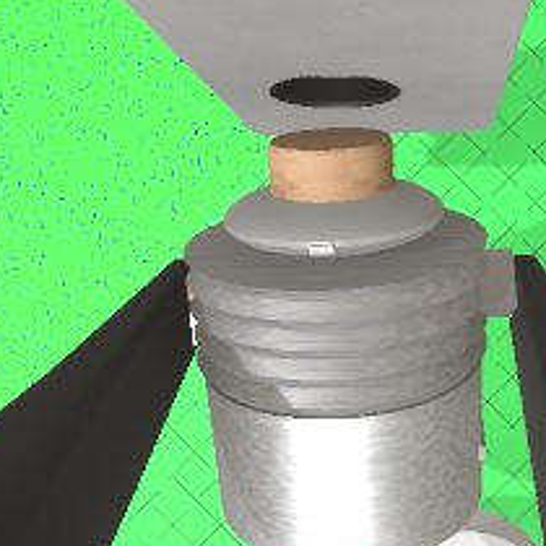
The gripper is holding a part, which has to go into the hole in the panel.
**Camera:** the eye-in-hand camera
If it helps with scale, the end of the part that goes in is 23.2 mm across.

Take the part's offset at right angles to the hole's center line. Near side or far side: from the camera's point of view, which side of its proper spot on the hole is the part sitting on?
Near side
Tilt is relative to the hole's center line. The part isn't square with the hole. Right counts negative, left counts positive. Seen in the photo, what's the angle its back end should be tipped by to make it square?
3.2°
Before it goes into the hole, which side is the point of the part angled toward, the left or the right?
It's angled toward the left.
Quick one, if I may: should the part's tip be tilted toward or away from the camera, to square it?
Away
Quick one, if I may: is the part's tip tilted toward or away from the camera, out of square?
Toward
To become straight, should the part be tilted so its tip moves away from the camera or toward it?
It should be tilted so its tip moves away from the camera.
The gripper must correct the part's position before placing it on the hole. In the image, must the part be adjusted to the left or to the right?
To the right
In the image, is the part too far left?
Yes
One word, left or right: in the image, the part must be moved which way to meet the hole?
right
